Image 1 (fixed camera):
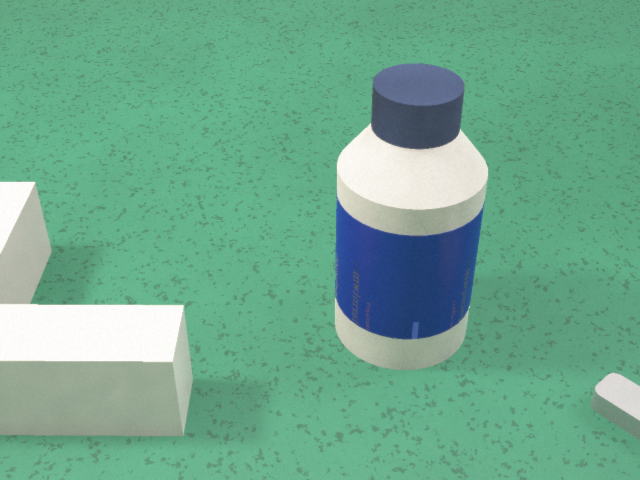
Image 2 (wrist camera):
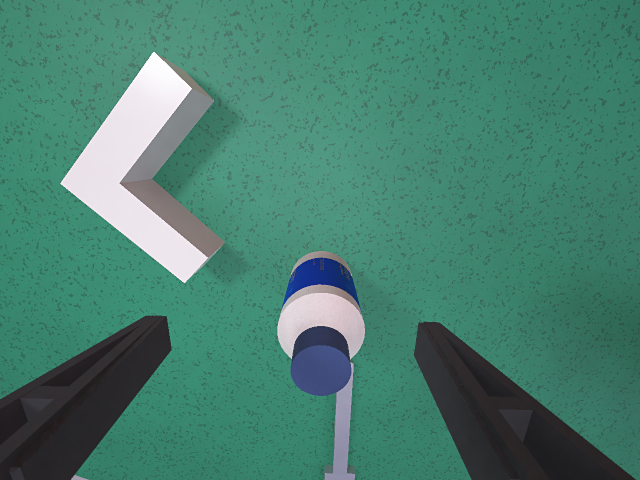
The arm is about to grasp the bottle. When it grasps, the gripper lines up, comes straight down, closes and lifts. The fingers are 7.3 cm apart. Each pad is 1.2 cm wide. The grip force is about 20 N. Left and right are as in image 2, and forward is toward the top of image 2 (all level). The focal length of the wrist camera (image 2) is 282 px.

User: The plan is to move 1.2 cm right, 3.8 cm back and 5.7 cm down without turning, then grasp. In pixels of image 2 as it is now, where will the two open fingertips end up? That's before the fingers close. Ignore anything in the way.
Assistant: (259, 329) and (398, 333)

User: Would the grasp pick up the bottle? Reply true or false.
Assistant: true
